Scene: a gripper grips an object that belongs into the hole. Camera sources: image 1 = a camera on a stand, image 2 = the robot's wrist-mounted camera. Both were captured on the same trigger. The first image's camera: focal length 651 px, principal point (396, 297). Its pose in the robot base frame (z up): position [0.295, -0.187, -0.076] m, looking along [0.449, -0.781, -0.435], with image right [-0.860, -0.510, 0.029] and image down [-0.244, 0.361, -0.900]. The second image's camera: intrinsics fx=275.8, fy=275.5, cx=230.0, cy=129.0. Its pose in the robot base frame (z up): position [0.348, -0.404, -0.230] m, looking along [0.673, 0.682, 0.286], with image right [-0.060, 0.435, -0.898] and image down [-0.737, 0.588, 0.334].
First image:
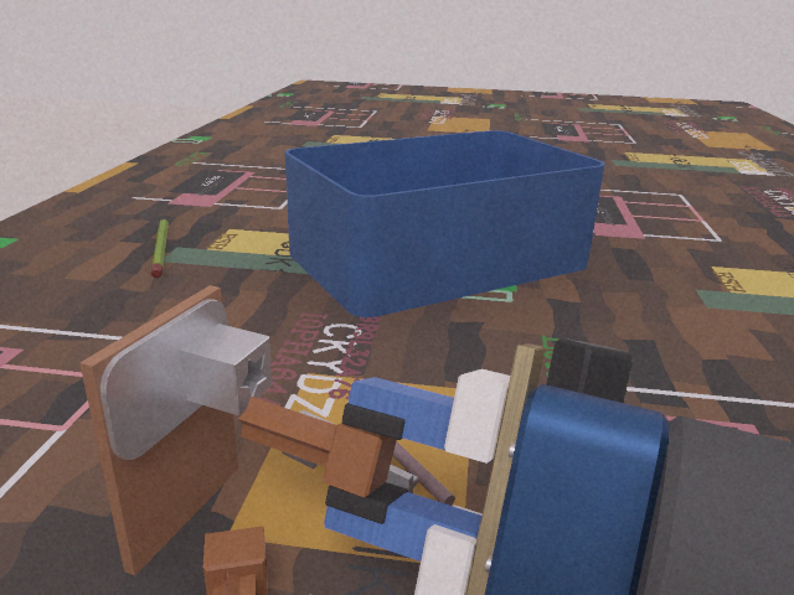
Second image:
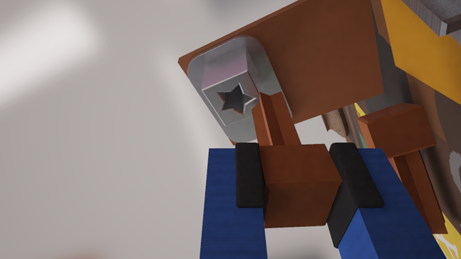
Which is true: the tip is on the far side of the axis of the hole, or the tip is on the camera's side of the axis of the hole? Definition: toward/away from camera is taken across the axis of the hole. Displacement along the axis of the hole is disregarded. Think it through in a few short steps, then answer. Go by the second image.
The second image: tip at (269, 104), hole at (235, 100)
The first image: tip at (249, 415), hole at (254, 375)
Let g be the gap along the axis, d the offset away from the second image's camera, and s the offset to the right in the second image
s ≈ 13.9 mm
In the second image it looks 1.9 mm out along the axis: 0.57 g + 0.82 d - 0.09 s = 1.9
In the first image it looks 2.4 mm out along the axis: 0.87 g - 0.47 d + 0.17 s = 2.4
Solving: g = 1.5 mm, d = 2.8 mm
=> far side
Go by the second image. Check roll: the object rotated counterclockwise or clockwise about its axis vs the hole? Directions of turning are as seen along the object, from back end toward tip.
clockwise
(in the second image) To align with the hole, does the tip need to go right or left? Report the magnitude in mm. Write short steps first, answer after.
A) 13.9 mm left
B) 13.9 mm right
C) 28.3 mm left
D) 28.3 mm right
Tip at (269, 104), hole at (235, 100)
Gap along the axis ≈ 1.6 mm
Pushed straight in, it lands at (268, 102)
Its miss has a component of 33.0 px right
Scale that way ≈ 2.38 px/mm
Offset = 33.0 / 2.38 = 13.9 mm
=> A
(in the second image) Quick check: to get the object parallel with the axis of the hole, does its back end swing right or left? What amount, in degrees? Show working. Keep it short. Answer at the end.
Tip at (269, 104)
50 mm back along its center line: (297, 203)
If it were straight, that would be at (288, 207)
The difference has a component of 9.5 px right
At about 3.64 px/mm, that's 9.5 / 3.64 = 2.6 mm
Its back end leans asin(2.6 / 50) = 3° that way, so its tip points left
=> left, 3°
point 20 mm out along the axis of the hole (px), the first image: (304, 389)
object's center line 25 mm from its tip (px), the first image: (312, 437)
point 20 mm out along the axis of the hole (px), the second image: (236, 131)
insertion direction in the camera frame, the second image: [0.00, -0.65, 0.76]
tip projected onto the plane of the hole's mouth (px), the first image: (246, 414)
